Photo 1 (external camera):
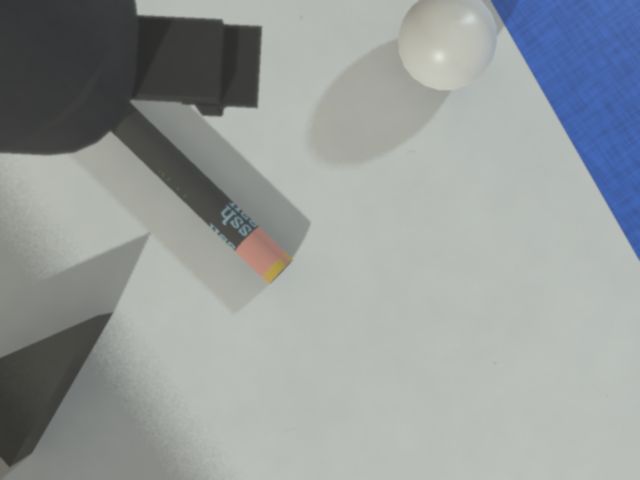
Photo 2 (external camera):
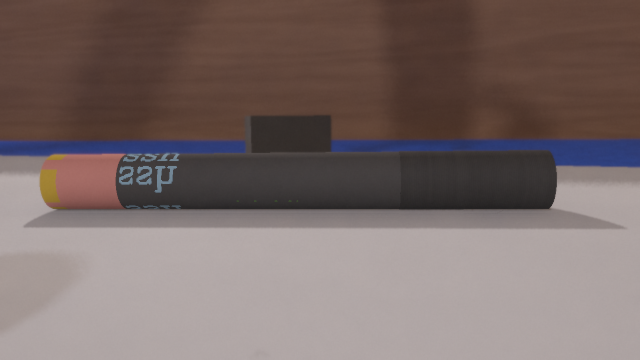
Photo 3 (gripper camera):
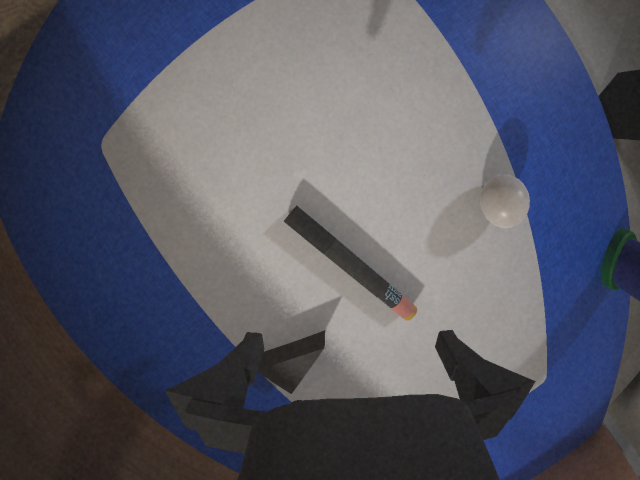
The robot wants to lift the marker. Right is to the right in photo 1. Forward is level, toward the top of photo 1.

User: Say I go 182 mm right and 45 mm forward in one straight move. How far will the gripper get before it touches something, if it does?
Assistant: All the way
